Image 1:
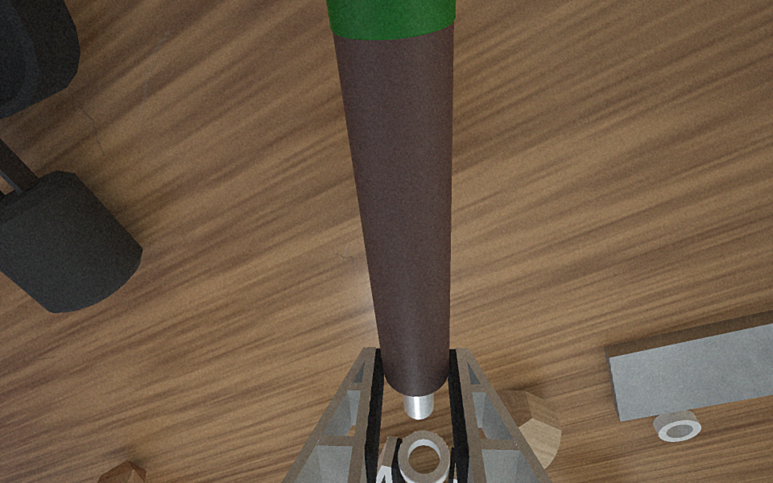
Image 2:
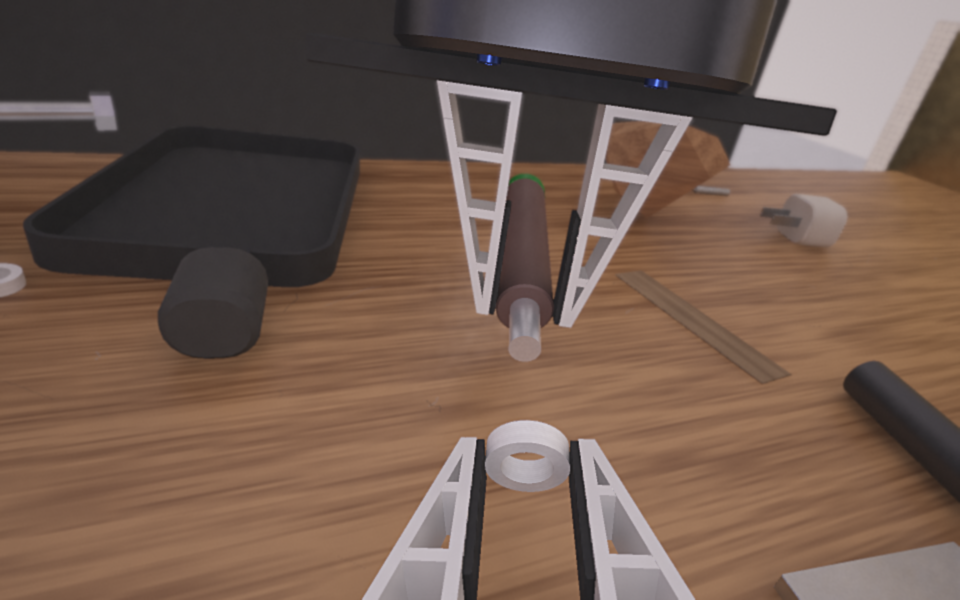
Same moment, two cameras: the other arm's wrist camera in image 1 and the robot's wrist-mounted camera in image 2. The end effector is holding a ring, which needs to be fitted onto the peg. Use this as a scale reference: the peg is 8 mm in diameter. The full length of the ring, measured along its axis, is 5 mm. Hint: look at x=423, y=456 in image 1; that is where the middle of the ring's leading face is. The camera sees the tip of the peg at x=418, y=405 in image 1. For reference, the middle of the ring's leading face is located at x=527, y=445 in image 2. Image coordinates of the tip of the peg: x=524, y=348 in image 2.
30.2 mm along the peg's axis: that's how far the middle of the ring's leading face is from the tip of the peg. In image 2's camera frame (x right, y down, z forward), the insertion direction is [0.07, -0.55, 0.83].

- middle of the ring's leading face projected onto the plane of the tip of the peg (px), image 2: x=526, y=349
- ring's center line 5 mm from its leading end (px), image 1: x=424, y=461
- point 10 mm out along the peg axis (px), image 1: x=420, y=424
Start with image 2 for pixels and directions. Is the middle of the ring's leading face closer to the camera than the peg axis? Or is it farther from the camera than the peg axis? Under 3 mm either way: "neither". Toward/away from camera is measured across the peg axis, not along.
neither
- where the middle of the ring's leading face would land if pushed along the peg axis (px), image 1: x=420, y=404
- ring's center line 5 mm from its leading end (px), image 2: x=527, y=467
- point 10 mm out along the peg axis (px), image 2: x=524, y=376
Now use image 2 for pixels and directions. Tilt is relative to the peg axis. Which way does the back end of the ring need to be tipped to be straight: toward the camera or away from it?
The back end needs to be tipped toward the camera.
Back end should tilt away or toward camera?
toward
